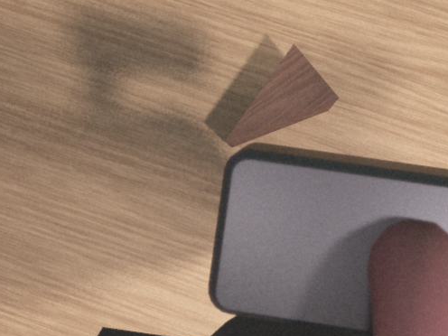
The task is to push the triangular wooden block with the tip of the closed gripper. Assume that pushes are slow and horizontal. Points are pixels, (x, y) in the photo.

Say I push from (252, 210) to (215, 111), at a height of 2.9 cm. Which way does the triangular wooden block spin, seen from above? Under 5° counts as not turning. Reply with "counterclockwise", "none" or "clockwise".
clockwise
